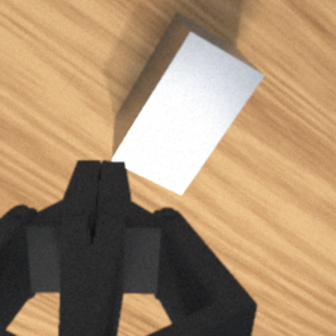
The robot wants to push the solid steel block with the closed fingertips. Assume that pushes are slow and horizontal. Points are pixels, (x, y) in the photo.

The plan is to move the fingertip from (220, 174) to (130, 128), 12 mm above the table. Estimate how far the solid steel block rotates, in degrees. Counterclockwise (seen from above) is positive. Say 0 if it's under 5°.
-51
